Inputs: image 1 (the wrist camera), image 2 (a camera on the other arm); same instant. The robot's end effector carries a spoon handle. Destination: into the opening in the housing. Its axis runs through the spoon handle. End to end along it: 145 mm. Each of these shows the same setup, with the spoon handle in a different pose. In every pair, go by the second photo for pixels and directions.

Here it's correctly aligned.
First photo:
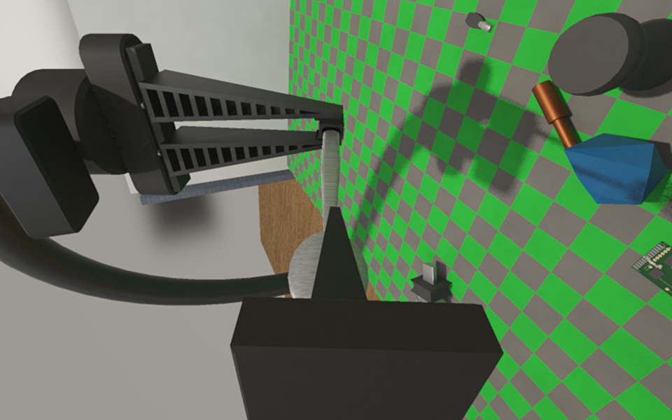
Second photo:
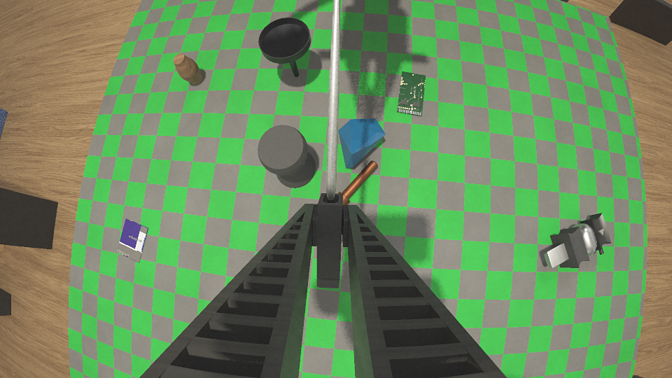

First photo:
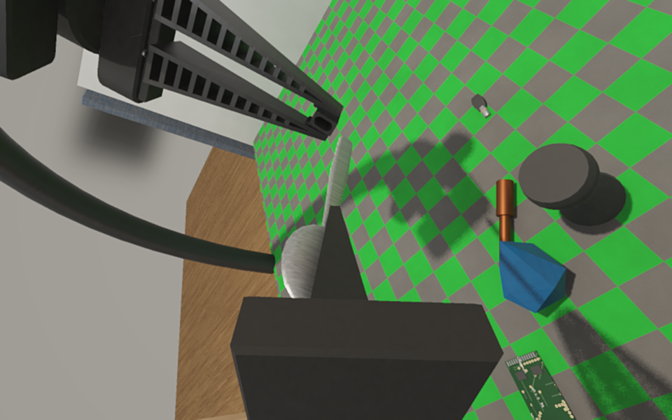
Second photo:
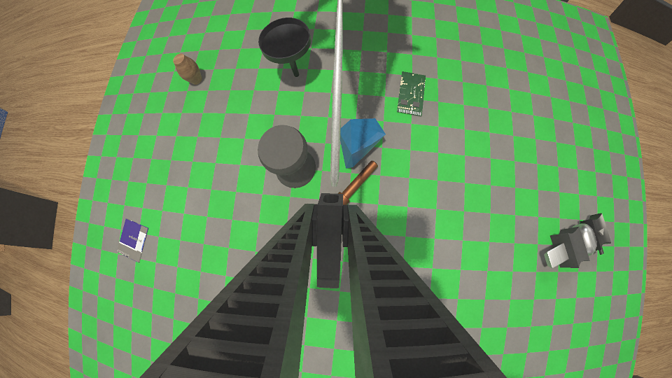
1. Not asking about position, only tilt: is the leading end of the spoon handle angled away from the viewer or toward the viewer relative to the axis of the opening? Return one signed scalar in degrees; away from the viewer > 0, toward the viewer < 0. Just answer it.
0
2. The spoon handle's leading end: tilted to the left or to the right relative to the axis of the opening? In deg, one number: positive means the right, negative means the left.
0
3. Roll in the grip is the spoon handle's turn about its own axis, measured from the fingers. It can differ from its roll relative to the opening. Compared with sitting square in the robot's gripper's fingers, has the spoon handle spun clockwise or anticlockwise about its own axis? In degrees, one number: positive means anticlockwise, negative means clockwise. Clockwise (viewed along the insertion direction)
-27
